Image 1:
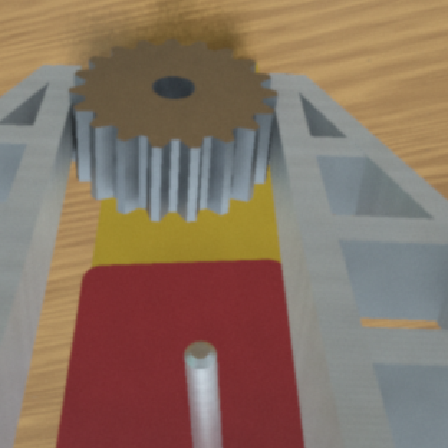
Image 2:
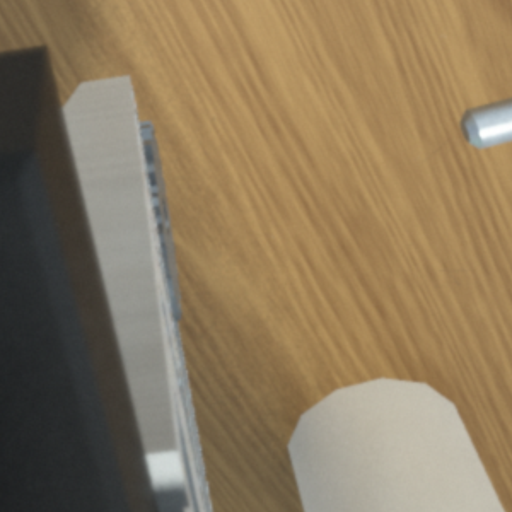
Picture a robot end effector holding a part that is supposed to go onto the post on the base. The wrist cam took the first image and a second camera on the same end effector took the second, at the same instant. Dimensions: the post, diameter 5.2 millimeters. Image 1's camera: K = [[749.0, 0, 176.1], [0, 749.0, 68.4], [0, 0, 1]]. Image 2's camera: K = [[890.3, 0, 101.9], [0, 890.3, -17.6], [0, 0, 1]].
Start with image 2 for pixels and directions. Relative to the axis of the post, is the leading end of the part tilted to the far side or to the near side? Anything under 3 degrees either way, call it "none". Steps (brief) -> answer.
If it were straight, the part would be seen about 94° from end-on
It's seen about 93° from end-on
Its back end leans 94 - 93 = 1° to the near side, so its leading end points to the far side
=> none
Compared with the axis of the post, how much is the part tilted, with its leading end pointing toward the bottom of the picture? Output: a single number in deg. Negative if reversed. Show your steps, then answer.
Leading end at [166, 217]
10 mm back along its center line: [91, 227]
If it were straight, that would be at [93, 236]
The difference has a component of 8.4 px toward the top of the picture
At about 7.77 px/mm, that's 8.4 / 7.77 = 1.1 mm
Its back end leans asin(1.1 / 10) = 6° that way, so its leading end points toward the bottom of the picture
=> 6
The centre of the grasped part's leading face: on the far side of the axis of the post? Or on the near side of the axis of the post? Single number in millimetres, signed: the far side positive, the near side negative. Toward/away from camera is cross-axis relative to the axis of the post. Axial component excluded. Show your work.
Image 2: leading end at [166, 217], post at [464, 131]
Image 1: leading end at [171, 155], post at [200, 350]
Let g be the gap along the axis, d the offset away from image 2's camera, and s the offset downward in image 2
s ≈ 1.1 mm
In image 2 it looks 39.0 mm out along the axis: 0.97 g + 0.25 d = 39.0
In image 1 it looks -1.8 mm across the axis (right is positive): -0.6 d - 0.8 s = -1.8
Solving: g = 39.8 mm, d = 1.5 mm
=> 1.5
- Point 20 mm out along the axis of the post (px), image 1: [193, 263]
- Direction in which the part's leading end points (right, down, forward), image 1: [-0.03, 0.86, 0.51]
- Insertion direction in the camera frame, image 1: [0.07, 0.84, 0.54]
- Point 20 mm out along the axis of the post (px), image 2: [311, 170]
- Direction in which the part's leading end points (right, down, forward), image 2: [0.98, -0.16, -0.08]
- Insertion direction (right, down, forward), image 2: [0.96, -0.27, -0.08]
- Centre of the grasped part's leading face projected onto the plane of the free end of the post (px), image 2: [464, 140]
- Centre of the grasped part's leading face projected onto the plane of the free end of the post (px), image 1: [188, 348]
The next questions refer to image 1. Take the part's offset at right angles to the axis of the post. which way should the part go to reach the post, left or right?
right
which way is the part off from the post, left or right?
left
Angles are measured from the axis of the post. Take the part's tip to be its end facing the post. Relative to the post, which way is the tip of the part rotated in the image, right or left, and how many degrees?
Left, 6 degrees
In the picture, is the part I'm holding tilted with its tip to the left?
Yes
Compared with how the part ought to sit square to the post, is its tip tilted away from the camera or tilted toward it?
Toward it
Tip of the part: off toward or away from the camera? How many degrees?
Toward, 2°
